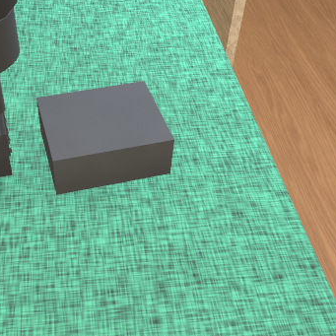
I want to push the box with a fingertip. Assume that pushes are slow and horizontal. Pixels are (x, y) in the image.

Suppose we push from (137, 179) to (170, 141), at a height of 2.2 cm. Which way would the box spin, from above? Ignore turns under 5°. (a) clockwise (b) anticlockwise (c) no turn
b
